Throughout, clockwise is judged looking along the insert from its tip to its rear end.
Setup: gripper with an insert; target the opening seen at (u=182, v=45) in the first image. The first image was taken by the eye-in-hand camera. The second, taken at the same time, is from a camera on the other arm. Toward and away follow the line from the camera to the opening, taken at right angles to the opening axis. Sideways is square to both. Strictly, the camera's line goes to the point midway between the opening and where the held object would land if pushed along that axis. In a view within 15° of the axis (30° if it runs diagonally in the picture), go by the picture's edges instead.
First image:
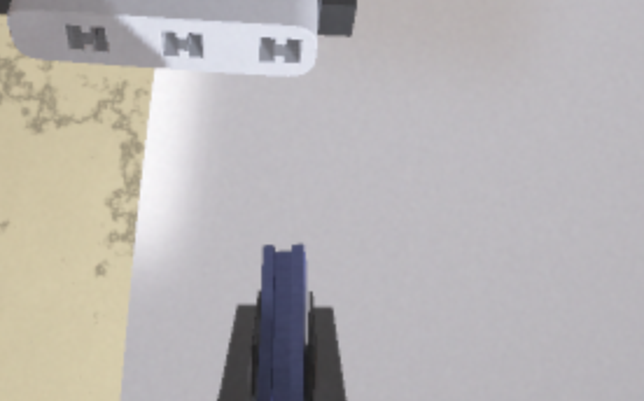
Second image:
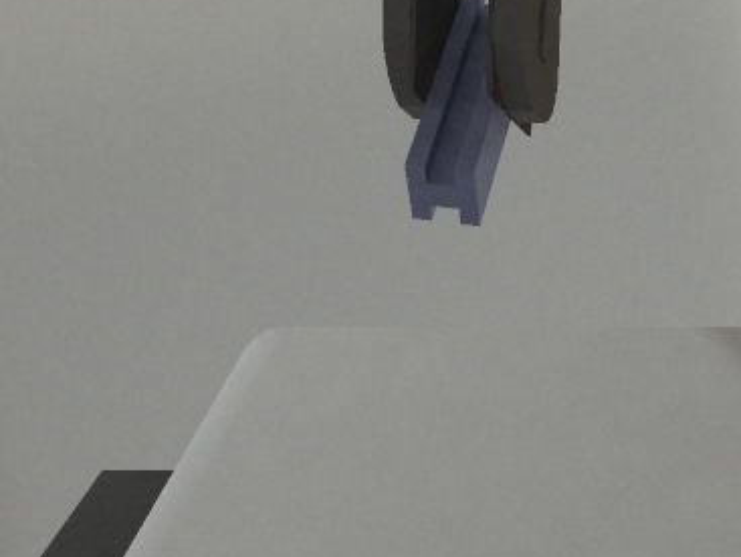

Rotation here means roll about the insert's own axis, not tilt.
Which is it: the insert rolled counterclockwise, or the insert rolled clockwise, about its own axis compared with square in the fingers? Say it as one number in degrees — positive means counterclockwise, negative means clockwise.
-7

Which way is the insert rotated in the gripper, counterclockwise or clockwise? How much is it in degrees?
7 degrees clockwise
